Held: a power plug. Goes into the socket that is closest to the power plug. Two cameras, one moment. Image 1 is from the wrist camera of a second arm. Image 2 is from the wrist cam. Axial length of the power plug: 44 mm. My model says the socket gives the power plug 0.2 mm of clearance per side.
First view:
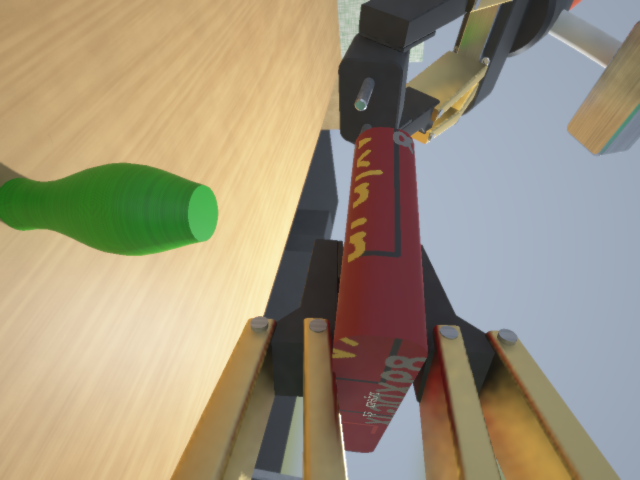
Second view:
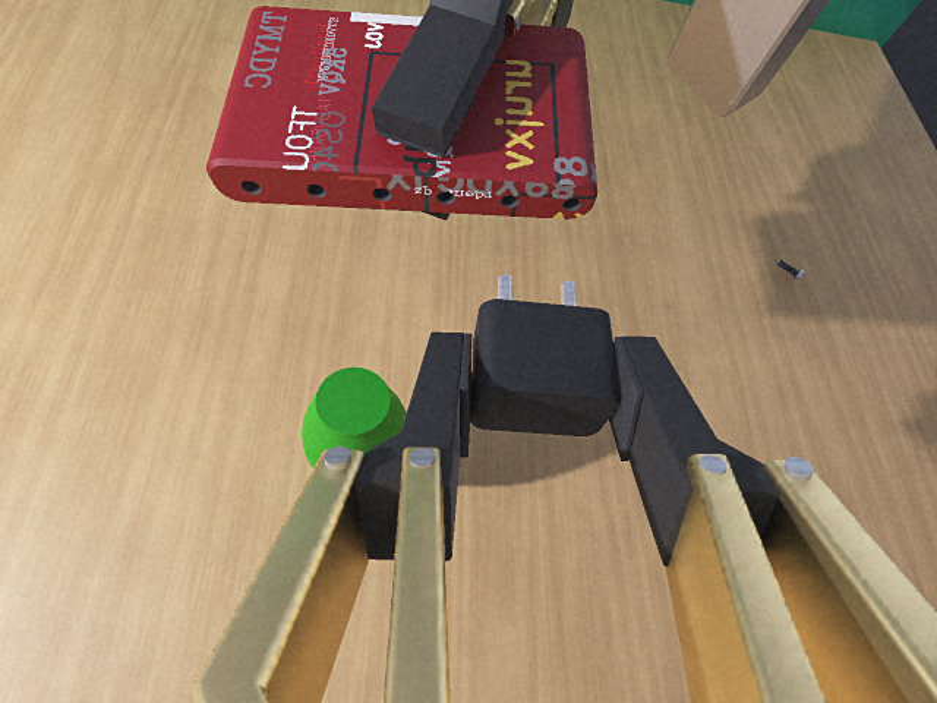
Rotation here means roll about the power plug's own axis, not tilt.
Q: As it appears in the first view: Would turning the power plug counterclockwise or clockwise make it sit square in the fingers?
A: Clockwise
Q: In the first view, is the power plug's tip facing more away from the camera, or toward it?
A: Toward
